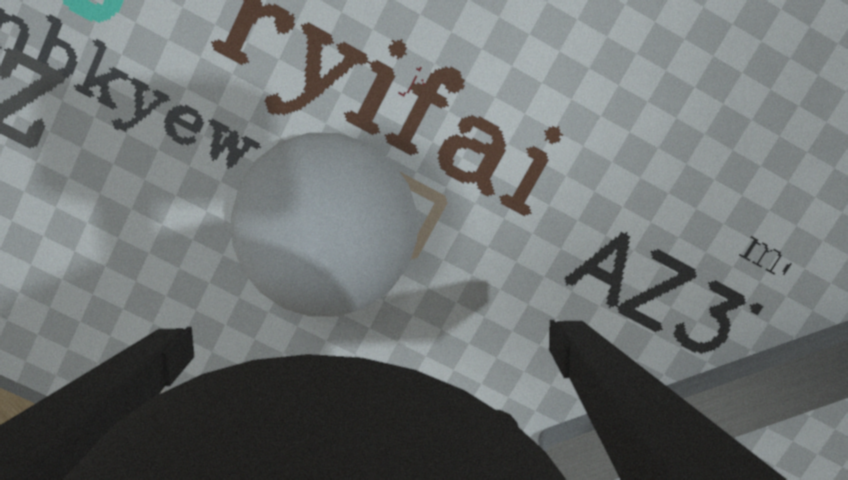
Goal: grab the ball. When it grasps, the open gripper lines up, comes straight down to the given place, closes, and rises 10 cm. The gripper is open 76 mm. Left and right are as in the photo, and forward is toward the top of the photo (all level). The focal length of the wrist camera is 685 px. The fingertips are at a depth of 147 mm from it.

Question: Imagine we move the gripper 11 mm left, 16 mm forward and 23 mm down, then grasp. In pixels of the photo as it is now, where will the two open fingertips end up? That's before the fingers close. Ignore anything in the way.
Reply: [173, 245] and [487, 240]

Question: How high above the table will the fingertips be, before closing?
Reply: 25 mm

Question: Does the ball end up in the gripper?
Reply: Yes.

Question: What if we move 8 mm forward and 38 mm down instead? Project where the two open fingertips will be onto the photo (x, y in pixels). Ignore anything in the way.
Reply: [236, 261] and [522, 256]

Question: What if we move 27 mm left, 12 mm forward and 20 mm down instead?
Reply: [100, 266] and [420, 260]
